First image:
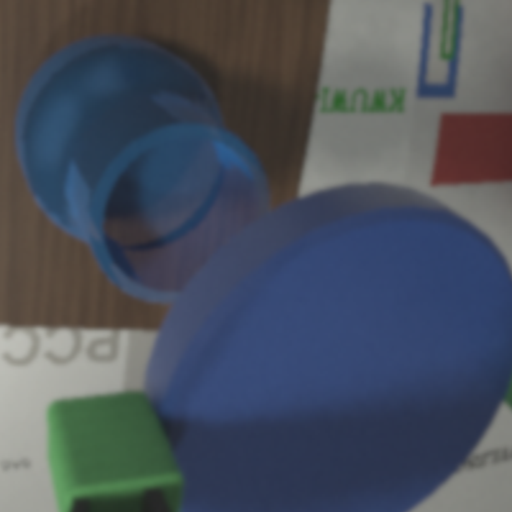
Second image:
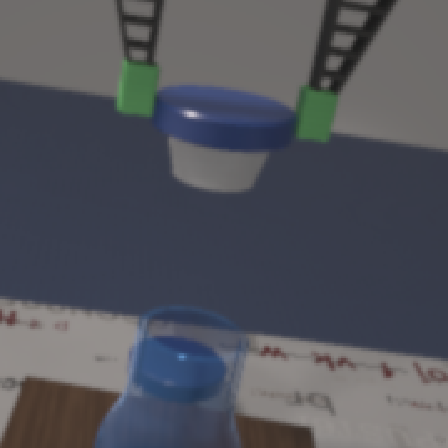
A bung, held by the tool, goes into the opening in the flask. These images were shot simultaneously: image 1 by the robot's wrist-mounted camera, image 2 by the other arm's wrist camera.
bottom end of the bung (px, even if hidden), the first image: (281, 304)
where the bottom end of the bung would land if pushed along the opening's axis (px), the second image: (184, 320)
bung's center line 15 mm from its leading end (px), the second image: (220, 131)
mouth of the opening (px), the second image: (194, 332)

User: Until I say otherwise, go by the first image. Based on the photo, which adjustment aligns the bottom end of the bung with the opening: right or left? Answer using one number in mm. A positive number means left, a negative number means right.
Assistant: -3
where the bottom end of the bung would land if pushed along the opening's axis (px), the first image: (171, 179)
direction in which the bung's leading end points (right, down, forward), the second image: [-0.13, 0.90, 0.41]
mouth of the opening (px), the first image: (183, 217)
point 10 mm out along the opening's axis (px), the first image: (199, 237)
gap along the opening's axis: 51 mm
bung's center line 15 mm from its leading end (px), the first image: (326, 364)
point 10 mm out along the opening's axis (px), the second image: (199, 305)
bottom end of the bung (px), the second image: (213, 177)

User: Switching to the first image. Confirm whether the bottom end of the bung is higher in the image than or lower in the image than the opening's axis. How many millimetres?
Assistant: 8 mm higher

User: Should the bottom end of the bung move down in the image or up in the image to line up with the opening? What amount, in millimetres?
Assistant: 8 mm down
